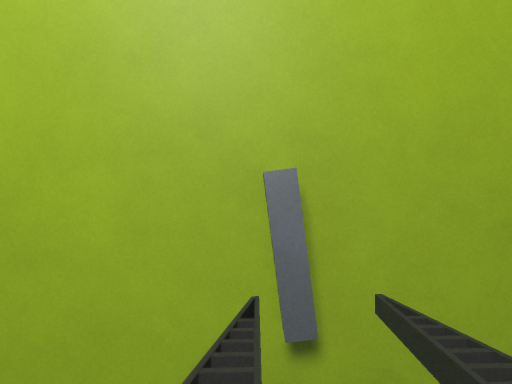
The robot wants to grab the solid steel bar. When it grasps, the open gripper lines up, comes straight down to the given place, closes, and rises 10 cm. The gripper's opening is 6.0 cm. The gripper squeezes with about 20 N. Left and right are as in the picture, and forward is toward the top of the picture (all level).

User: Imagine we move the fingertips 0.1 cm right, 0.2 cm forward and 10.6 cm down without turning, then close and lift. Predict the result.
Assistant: It's held firmly, and lifts cleanly.

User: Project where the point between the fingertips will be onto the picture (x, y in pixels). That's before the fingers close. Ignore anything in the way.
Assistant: (291, 253)

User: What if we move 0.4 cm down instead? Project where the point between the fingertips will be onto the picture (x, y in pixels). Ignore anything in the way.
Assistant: (315, 301)

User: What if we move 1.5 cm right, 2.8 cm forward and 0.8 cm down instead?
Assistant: (341, 246)

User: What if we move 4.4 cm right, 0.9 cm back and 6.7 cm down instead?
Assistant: (355, 279)

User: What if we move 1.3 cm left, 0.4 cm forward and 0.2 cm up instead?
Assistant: (292, 297)
